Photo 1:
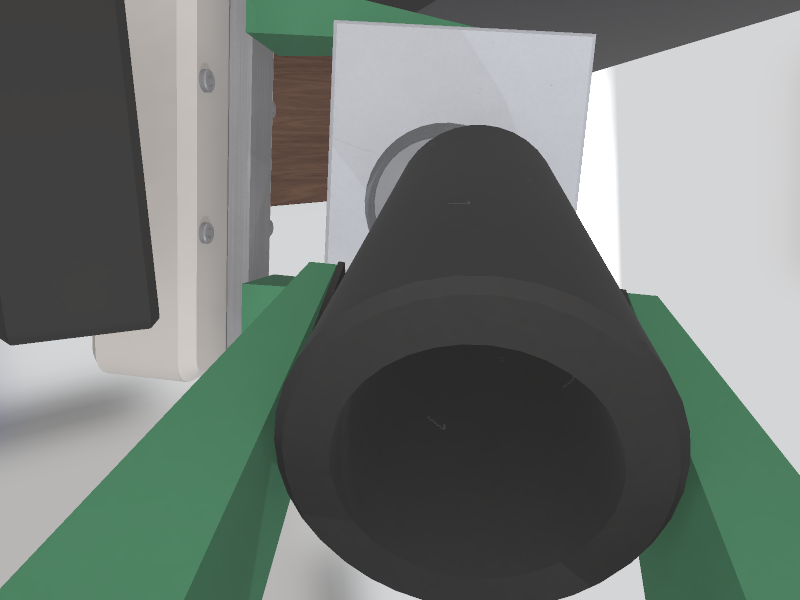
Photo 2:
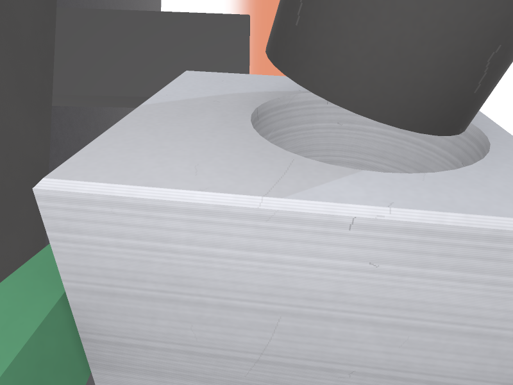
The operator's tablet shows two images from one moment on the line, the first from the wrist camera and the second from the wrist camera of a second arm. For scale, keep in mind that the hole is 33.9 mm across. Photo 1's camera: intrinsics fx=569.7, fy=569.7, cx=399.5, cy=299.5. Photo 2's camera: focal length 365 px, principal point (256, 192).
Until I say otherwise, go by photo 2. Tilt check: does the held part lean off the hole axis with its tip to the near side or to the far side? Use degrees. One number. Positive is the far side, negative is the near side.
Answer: 1.5
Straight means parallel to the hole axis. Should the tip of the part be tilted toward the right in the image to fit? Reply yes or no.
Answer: yes
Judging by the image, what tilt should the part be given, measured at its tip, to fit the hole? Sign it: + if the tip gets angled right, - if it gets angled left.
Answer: 15.7°
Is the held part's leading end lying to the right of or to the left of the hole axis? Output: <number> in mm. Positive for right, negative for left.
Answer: -1
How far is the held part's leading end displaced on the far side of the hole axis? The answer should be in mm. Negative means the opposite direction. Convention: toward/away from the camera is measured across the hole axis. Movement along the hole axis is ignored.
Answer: 6
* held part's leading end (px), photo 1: (475, 208)
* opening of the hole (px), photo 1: (443, 205)
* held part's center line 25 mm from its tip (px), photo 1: (474, 248)
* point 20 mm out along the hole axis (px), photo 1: (448, 205)
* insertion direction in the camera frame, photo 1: [0.04, -0.16, 0.99]
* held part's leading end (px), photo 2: (364, 81)
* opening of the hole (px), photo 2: (363, 121)
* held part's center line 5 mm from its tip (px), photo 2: (379, 49)
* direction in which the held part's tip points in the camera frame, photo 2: [-0.28, 0.77, 0.57]
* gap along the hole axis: 5 mm
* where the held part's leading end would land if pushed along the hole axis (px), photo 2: (359, 109)
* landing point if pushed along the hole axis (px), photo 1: (473, 208)
